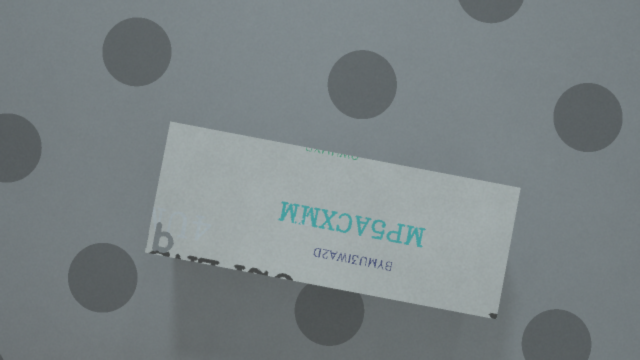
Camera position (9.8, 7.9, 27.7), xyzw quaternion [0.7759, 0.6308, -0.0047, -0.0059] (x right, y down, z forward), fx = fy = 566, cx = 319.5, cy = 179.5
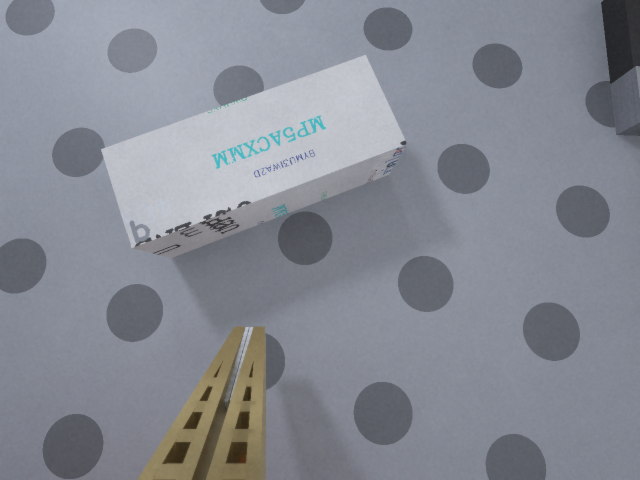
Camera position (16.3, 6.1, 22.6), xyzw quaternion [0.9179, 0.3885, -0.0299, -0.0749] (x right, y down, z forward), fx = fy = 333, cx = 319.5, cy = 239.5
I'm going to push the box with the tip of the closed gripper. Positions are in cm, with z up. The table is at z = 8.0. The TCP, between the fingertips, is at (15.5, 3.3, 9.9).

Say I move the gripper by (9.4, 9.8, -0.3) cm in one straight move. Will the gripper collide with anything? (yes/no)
no
